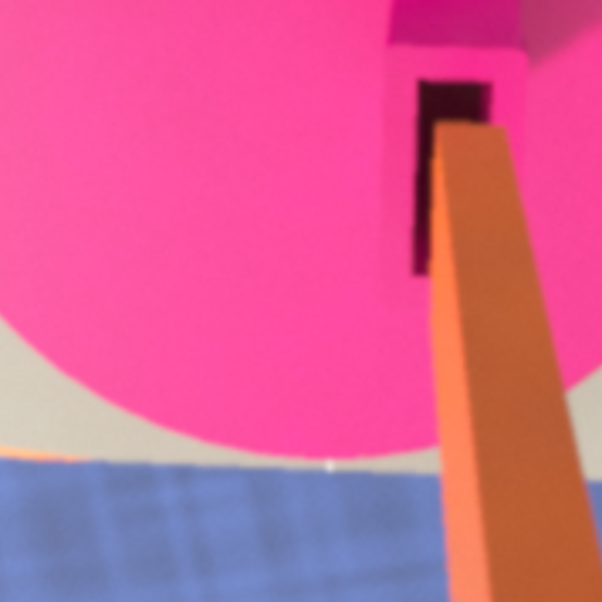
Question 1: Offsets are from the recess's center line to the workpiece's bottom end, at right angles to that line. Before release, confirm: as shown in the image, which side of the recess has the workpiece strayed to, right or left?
Right
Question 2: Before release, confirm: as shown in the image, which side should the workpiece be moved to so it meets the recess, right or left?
Left
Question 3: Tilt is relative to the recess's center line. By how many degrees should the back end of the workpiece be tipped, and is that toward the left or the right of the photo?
2°, toward the left.
